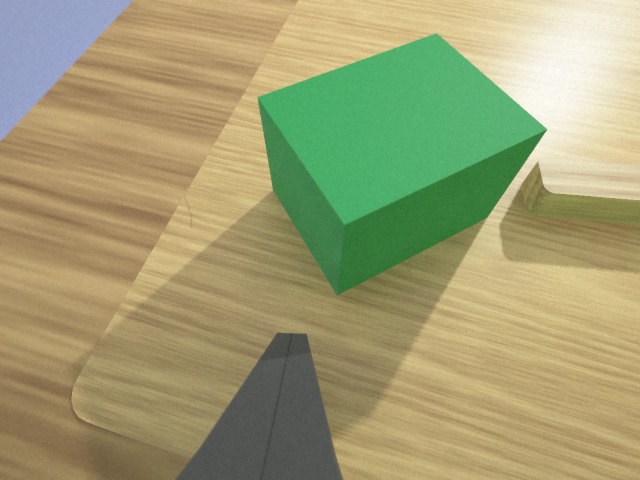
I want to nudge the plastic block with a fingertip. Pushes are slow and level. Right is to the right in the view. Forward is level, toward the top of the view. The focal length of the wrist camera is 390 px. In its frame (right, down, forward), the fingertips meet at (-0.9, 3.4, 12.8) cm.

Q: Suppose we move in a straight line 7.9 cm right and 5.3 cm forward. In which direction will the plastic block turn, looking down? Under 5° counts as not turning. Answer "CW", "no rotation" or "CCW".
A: no rotation

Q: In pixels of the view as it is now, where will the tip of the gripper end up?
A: (496, 210)
